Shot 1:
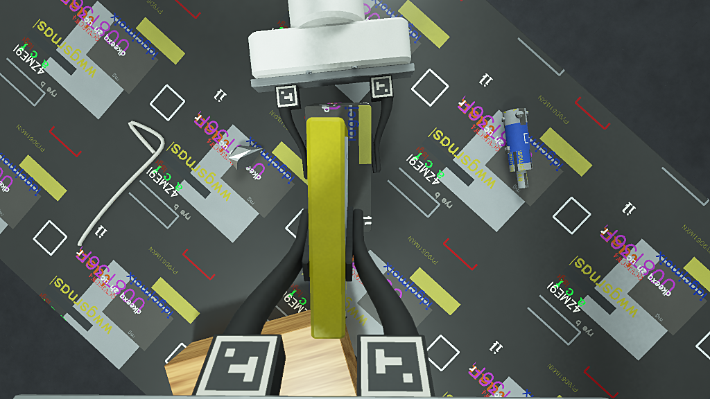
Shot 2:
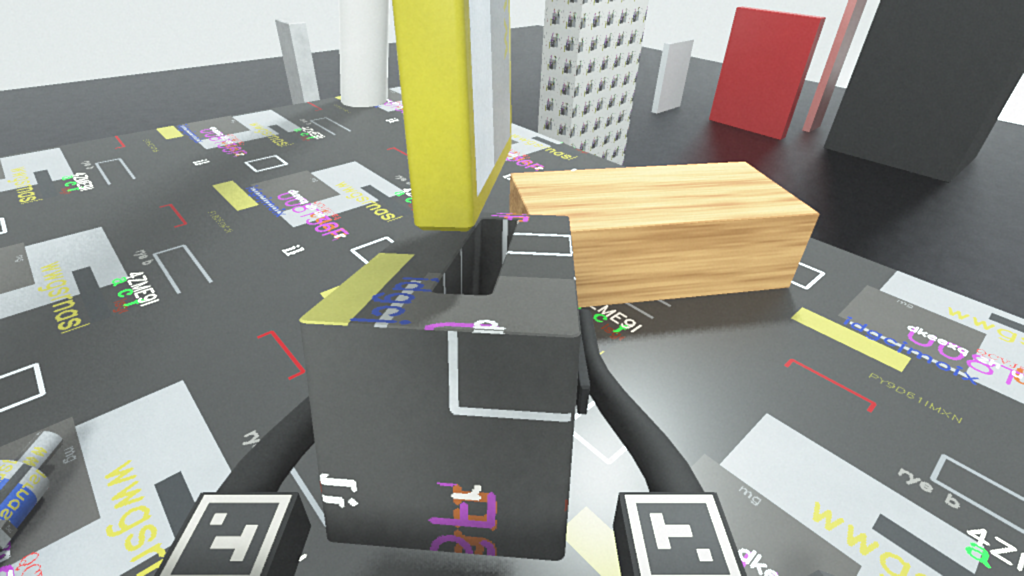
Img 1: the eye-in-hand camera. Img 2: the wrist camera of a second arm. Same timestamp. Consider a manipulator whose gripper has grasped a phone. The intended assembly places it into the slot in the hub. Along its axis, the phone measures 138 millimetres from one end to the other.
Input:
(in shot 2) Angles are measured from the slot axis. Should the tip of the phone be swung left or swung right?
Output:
It should be swung left.

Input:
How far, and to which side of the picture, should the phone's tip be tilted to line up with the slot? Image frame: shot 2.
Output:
2° to the left

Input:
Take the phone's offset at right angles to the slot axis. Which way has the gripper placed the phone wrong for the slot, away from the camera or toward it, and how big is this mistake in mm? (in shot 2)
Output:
Toward the camera, 2 mm.

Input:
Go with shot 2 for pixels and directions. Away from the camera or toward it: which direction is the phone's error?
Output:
Toward the camera.

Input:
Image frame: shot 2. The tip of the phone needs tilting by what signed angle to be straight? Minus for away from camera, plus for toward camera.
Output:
+7°

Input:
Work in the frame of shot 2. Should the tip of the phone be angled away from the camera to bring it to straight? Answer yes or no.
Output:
no

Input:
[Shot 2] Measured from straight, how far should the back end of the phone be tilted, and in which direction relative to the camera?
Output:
7°, away from the camera

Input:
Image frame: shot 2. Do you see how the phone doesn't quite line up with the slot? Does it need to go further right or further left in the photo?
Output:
It needs to go further right.
